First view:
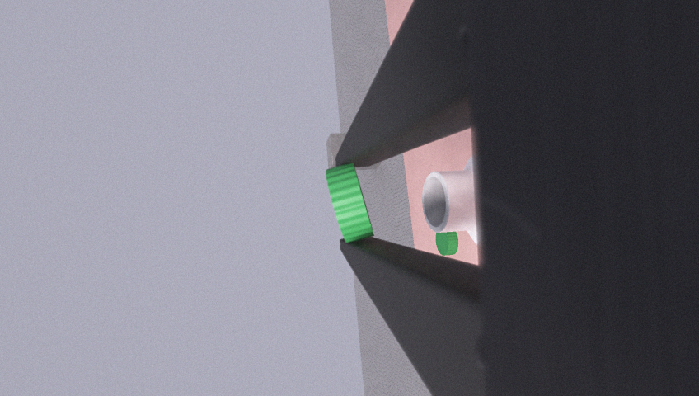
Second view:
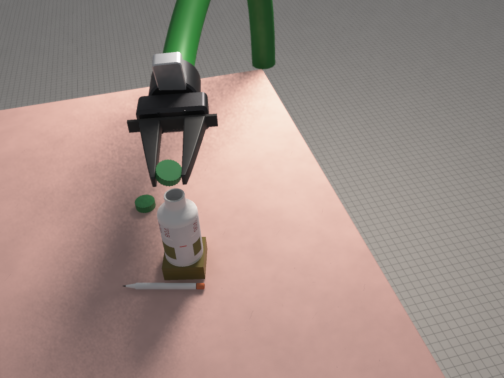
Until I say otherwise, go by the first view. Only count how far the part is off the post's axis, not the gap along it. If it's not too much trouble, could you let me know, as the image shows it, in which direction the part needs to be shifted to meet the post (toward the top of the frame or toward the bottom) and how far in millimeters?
Toward the bottom of the frame, 2.8 mm
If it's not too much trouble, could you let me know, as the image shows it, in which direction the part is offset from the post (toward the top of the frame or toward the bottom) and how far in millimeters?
Toward the top of the frame, 2.8 mm
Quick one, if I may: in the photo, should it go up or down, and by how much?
Down, 2.8 mm
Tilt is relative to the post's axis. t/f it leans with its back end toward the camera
false
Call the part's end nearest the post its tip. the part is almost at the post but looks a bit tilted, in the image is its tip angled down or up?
its tip is angled up.
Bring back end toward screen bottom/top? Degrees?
Toward screen top, 13°
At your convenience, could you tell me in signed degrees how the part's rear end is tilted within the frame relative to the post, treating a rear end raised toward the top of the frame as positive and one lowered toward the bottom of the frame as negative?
-13°
